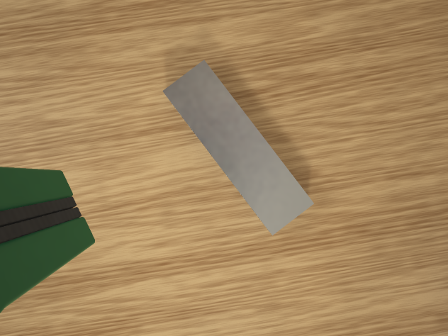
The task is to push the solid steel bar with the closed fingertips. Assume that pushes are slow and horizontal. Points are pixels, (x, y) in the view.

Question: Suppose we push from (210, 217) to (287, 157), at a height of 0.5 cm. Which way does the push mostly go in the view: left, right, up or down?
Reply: right

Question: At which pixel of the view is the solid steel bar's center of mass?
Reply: (237, 148)

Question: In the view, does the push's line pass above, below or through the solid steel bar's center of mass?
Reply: Below it

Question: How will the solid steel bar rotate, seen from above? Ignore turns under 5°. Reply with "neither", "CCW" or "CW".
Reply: CCW
